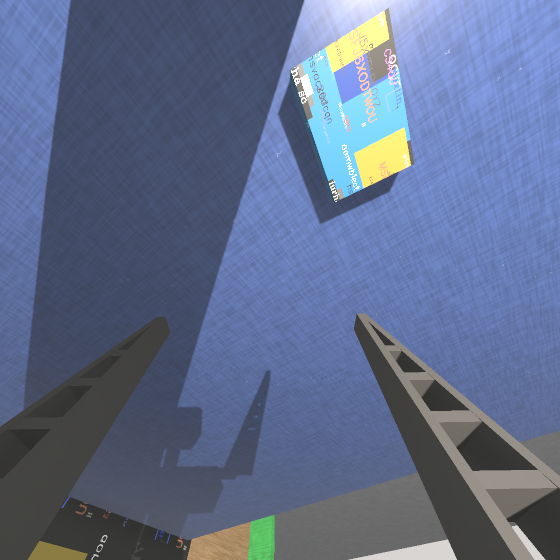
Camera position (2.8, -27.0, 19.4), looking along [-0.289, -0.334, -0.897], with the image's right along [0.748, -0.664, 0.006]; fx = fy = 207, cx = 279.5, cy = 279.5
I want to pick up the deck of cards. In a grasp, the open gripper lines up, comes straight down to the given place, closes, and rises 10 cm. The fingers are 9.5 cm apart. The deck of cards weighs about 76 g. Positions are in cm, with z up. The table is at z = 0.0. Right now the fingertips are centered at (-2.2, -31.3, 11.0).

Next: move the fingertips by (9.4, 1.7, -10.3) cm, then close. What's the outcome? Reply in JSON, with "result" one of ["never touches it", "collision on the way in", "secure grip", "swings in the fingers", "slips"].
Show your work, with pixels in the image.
Open fingertips: (281, 165) and (401, 163)
Their height above the table: 0.7 cm
Way in: a finger hits the deck of cards at (410, 155).
Answer: {"result": "collision on the way in"}
